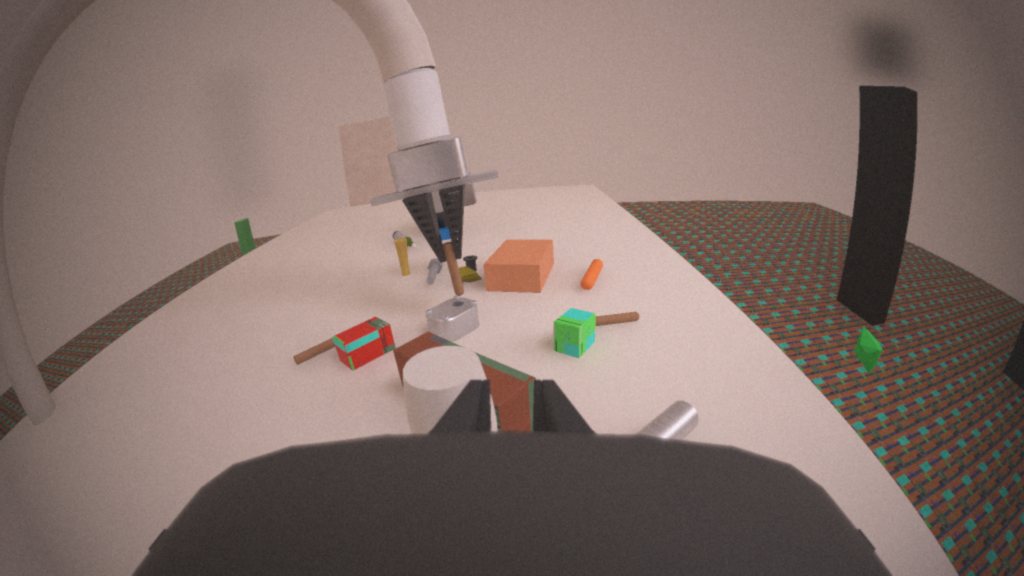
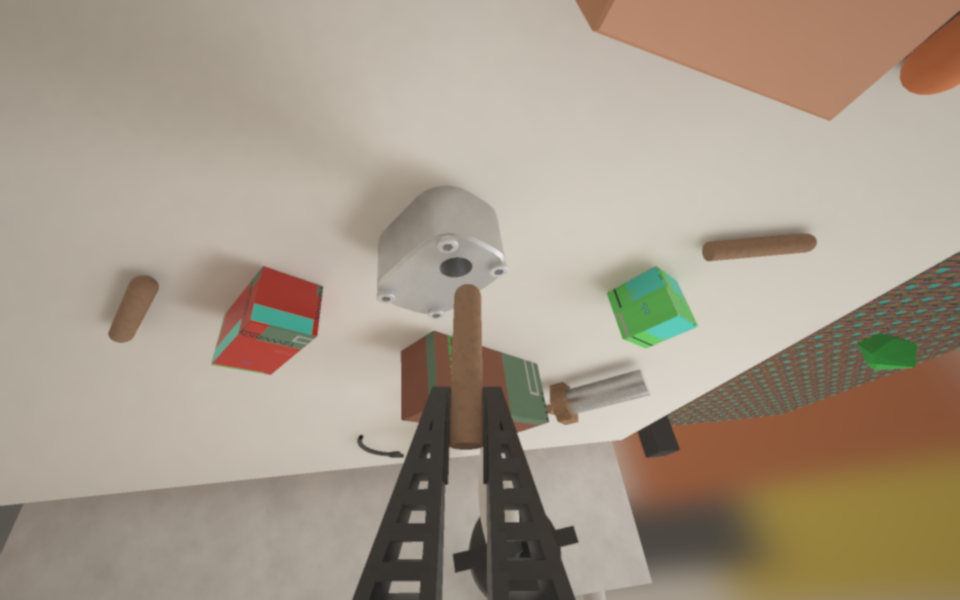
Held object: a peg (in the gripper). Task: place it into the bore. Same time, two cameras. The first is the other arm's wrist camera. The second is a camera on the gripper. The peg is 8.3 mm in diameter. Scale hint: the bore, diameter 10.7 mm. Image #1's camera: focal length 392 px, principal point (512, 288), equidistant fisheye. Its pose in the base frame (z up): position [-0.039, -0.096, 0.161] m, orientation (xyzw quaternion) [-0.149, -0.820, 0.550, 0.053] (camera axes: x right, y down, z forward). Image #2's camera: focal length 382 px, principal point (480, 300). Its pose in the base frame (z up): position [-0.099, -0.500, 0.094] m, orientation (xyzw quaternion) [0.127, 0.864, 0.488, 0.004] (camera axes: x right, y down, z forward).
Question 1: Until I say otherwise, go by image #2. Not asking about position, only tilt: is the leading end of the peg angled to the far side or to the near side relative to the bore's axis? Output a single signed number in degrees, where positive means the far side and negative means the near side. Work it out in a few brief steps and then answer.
Leading end at (467, 286)
30 mm back along its center line: (466, 378)
If it were straight, that would be at (478, 378)
The difference has a component of 0.9 px to the near side
At about 1.32 px/mm, that's 0.9 / 1.32 = 0.7 mm
Its tail end leans asin(0.7 / 30) = 1° that way, so its leading end points to the far side
=> 1
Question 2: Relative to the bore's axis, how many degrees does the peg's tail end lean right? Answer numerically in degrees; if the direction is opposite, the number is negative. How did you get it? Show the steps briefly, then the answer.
Leading end at (467, 286)
30 mm back along its center line: (466, 378)
If it were straight, that would be at (478, 378)
The difference has a component of 12.0 px left
At about 3.75 px/mm, that's 12.0 / 3.75 = 3.2 mm
Its tail end leans asin(3.2 / 30) = 6° that way, so its leading end points right
=> -6
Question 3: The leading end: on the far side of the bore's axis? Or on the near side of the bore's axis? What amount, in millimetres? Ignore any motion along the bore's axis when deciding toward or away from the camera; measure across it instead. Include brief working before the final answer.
Image #2: leading end at (467, 286), bore at (456, 267)
Image #1: leading end at (460, 295), bore at (458, 303)
Let g be the gap along the axis, d the offset away from image #2's camera, and s the offset to the right in image #2
s ≈ 3.0 mm
In image #2 it looks 6.1 mm out along the axis: 0.8 g + 0.6 d - 0.01 s = 6.1
In image #1 it looks 7.0 mm out along the axis: 0.91 g - 0.41 d - 0.03 s = 7.0
Solving: g = 7.7 mm, d = -0.1 mm
=> Near side, 0.1 mm
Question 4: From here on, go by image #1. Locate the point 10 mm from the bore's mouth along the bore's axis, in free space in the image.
(456, 293)
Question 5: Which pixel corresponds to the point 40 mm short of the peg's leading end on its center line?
(449, 251)
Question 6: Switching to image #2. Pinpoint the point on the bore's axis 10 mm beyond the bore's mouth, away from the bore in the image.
(458, 293)
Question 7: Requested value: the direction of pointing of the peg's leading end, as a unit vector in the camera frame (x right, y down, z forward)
[-0.01, -0.84, 0.54]
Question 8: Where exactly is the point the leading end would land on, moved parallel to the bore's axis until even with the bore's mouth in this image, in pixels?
(465, 266)
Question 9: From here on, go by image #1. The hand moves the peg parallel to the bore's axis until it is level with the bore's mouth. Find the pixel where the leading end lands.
(461, 303)
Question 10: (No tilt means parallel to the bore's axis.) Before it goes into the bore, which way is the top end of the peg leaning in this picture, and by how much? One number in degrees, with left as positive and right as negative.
6°
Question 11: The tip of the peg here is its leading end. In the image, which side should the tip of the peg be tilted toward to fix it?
Left
